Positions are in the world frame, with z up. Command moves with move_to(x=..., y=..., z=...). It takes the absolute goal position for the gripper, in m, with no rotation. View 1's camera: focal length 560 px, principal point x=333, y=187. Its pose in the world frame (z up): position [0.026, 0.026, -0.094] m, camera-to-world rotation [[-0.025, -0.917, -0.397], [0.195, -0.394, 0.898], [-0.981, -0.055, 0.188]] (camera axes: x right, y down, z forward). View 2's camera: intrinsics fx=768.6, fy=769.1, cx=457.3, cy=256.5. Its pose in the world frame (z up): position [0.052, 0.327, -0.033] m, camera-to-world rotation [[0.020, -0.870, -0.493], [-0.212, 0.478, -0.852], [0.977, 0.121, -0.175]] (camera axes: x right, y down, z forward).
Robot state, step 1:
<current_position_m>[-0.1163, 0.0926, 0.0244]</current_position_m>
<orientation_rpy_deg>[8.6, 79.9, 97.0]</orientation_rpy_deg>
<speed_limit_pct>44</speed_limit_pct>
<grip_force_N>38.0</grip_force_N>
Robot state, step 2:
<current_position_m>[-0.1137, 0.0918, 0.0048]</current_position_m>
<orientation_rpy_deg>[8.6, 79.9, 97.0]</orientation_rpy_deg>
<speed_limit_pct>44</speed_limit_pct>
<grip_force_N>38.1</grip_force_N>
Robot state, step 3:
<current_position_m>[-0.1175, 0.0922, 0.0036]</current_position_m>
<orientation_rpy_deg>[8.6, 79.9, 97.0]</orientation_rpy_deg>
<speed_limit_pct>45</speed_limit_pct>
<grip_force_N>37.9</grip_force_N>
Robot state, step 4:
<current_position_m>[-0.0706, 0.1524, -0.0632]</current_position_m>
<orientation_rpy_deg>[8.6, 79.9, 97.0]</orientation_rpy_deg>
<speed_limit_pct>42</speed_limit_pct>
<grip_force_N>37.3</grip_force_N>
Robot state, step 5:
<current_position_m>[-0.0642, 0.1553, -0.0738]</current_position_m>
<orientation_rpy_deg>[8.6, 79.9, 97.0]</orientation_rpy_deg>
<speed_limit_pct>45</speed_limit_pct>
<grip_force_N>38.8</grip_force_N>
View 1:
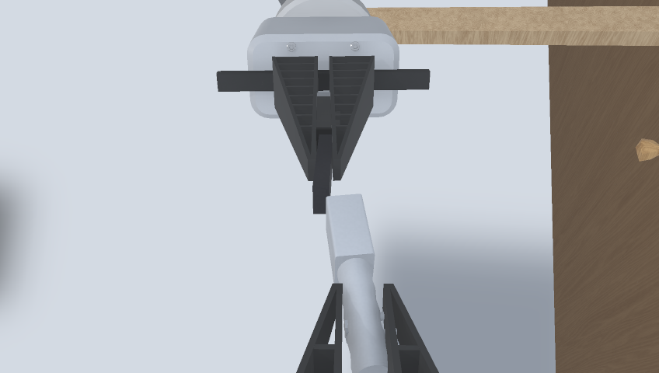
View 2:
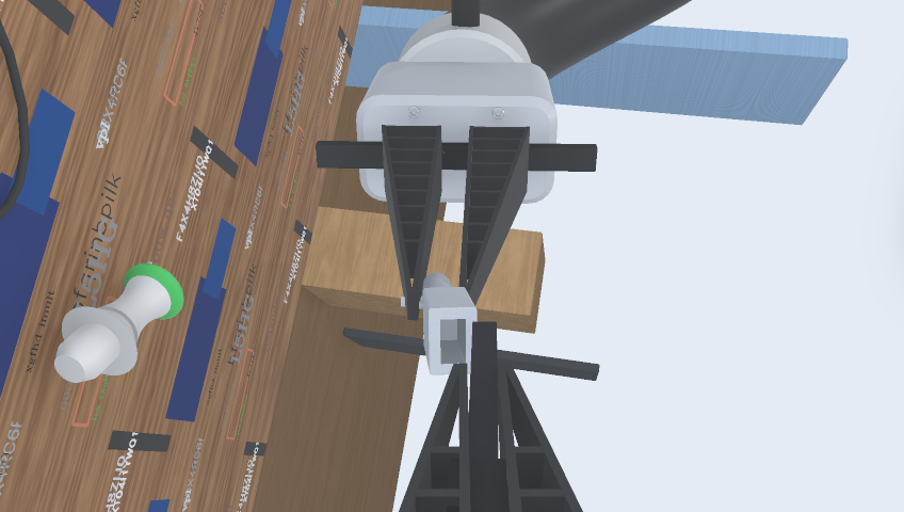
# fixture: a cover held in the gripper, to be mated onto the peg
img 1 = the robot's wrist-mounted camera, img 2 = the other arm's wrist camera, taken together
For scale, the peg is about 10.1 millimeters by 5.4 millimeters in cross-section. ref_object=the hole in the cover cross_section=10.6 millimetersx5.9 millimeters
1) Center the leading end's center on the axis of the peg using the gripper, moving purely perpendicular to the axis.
move_to(x=-0.0615, y=0.1539, z=-0.0667)
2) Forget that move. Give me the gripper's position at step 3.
[-0.1175, 0.0922, 0.0036]
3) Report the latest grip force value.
38.8 N
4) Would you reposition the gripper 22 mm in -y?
move_to(x=-0.0642, y=0.1333, z=-0.0738)
